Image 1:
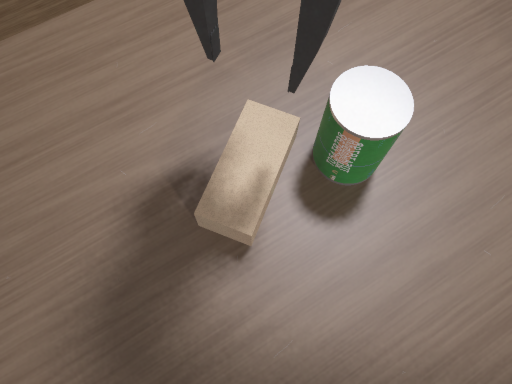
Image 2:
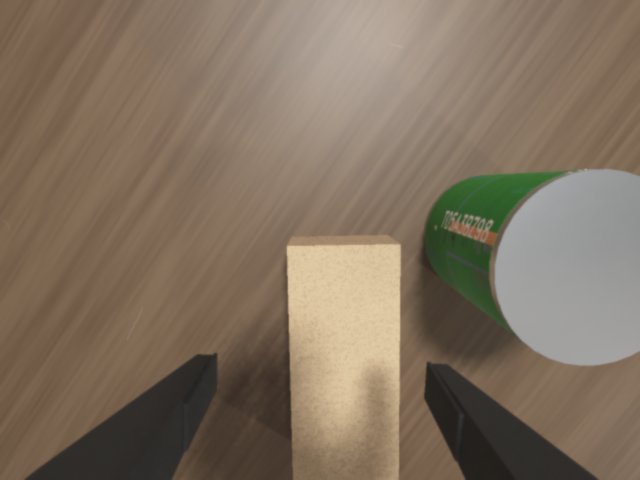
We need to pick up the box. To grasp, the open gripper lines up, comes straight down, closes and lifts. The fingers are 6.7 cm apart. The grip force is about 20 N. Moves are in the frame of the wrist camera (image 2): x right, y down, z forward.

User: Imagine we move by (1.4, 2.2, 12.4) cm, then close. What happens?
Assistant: It's held firmly, and lifts cleanly.

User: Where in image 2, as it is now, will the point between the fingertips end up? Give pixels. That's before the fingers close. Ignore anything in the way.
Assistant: (344, 347)

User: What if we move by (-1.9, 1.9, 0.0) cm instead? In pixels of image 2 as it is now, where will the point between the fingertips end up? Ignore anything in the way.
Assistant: (262, 434)

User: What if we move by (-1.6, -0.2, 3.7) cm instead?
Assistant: (281, 342)

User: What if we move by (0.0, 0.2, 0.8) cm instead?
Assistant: (321, 374)

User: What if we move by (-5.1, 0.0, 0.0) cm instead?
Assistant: (162, 377)

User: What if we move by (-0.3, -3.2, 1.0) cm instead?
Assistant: (311, 273)

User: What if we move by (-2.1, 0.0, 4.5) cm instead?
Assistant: (272, 342)

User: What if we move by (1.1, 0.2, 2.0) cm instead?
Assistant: (351, 364)

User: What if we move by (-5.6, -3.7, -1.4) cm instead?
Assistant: (128, 263)
